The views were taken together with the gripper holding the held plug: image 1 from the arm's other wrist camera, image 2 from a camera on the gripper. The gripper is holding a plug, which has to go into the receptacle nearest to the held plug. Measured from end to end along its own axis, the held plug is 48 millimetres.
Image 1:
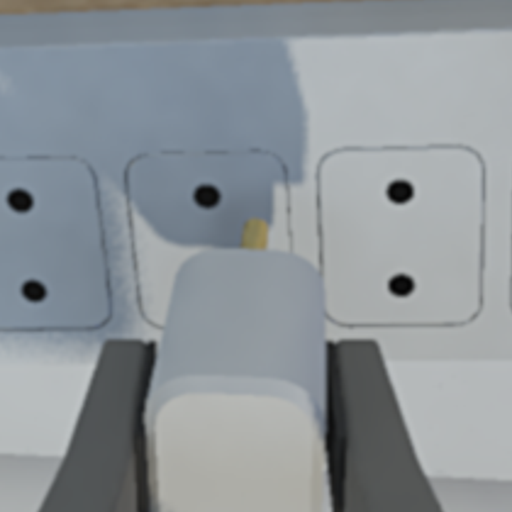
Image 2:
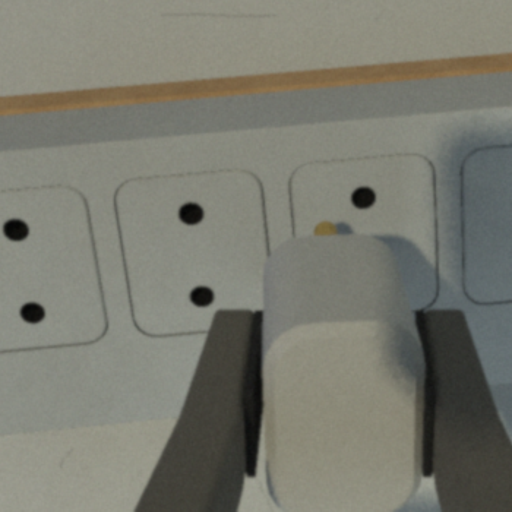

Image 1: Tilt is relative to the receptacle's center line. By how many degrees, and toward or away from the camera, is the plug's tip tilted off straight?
4 degrees, toward the camera.
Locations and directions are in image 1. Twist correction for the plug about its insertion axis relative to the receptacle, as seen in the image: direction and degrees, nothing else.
counterclockwise 4°
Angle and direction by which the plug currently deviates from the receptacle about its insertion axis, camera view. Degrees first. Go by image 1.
4° clockwise
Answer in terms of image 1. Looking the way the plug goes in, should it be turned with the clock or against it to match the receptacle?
Against it
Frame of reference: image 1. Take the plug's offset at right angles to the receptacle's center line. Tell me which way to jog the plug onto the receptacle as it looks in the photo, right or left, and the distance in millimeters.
Left, 8.8 millimeters
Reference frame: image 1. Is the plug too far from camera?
No
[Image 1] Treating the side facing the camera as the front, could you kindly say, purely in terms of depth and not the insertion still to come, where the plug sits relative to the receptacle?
In front of it
